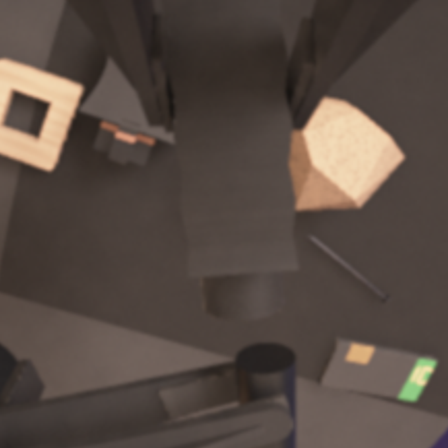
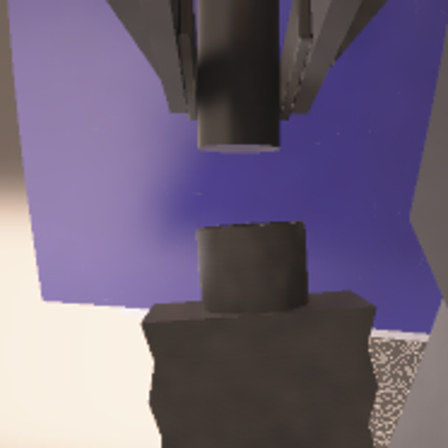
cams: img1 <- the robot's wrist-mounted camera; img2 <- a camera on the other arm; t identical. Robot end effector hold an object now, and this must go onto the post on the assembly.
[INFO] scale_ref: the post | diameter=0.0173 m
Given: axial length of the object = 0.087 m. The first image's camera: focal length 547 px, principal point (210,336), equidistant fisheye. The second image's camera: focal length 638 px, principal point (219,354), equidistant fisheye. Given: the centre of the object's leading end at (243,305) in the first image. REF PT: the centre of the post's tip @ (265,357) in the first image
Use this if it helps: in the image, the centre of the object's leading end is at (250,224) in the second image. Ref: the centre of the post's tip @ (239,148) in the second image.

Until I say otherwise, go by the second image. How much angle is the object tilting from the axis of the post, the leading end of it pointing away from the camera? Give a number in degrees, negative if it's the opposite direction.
0

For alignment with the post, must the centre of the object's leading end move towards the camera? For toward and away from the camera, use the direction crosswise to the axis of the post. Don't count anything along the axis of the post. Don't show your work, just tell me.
No

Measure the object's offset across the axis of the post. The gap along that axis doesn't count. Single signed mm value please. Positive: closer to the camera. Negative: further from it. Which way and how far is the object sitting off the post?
5.2

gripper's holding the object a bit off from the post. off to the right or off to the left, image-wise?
to the right

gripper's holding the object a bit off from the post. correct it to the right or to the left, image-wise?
to the left
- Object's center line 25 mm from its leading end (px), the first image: (237,215)
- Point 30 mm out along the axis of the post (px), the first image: (260,258)
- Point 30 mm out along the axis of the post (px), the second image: (238,290)
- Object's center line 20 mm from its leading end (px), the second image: (256,321)
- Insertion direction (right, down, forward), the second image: [0.00, -0.98, -0.22]
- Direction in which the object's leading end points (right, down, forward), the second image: [-0.07, -0.97, -0.22]
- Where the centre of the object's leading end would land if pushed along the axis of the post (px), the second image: (250,146)
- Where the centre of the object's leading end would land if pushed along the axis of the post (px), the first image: (246,355)

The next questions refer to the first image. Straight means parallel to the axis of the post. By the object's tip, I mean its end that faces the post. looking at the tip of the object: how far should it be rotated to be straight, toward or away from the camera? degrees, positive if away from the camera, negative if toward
+4°

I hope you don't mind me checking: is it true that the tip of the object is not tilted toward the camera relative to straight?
No
